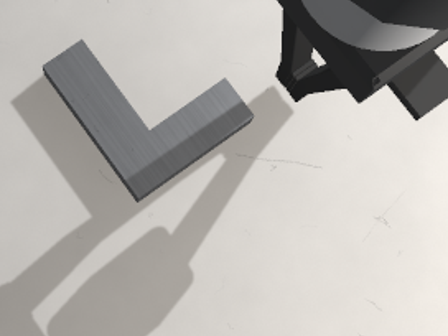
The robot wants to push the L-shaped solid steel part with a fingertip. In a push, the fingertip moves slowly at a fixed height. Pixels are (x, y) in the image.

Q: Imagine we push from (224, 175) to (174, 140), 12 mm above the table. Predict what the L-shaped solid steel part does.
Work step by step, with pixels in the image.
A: In the image, it goes mostly left.
The center of mass is at (142, 122).
The push's line passes through the center of mass.
Pushing left, through the center of mass, slides it with almost no turn.
Answer: It slides along with almost no turn.
